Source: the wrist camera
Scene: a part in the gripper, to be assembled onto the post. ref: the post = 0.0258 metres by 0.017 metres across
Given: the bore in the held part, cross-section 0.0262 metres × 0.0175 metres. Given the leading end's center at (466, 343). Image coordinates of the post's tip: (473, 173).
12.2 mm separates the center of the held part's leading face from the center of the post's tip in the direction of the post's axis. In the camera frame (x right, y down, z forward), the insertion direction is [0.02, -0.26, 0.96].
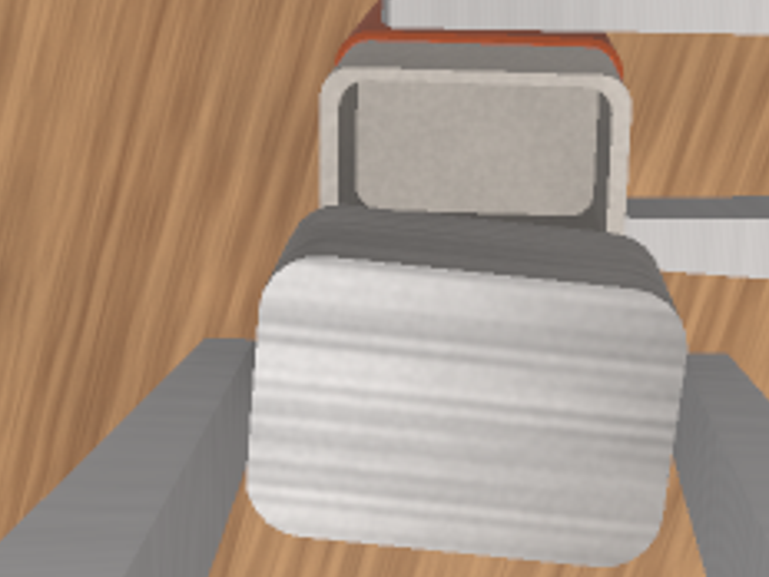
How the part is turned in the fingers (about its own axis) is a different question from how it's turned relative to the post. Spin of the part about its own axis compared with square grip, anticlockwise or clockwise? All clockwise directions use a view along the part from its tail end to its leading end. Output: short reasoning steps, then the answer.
Across its leading end, its midline runs from (281, 324) to (650, 363)
Square in the fingers, that would run from (281, 338) to (651, 349)
So it's rolled about 4° clockwise
Answer: Clockwise

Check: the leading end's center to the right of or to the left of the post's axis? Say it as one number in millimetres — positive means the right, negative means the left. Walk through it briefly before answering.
Leading end at (466, 343), post at (473, 173)
Gap along the axis ≈ 12.2 mm
Pushed straight on, it lands at (469, 302)
Its miss has a component of 4.2 px to the left
Scale that way ≈ 11.81 px/mm
Offset = 4.2 / 11.81 = 0.4 mm
Answer: -0.4

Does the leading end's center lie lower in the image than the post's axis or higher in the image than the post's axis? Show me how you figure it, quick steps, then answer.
Leading end at (466, 343), post at (473, 173)
Gap along the axis ≈ 12.2 mm
Pushed straight on, it lands at (469, 302)
Its miss has a component of 129.3 px toward the bottom of the picture
Scale that way ≈ 11.51 px/mm
Offset = 129.3 / 11.51 = 11.2 mm
Answer: Lower

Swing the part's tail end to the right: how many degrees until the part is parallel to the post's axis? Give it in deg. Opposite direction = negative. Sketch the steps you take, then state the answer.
Leading end at (466, 343)
10 mm back along its center line: (465, 383)
If it were straight, that would be at (463, 384)
The difference has a component of 1.5 px to the right
At about 13.79 px/mm, that's 1.5 / 13.79 = 0.1 mm
Its tail end leans asin(0.1 / 10) = 1° that way, so its leading end points to the left
Answer: -1

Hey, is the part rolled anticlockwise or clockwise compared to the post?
Clockwise

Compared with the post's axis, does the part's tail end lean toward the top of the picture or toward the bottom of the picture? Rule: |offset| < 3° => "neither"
neither
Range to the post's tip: 13.8 cm
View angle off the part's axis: 17°
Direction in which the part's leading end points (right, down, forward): [0.01, -0.26, 0.97]
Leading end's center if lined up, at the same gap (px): (470, 203)
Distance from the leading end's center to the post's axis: 11.2 mm
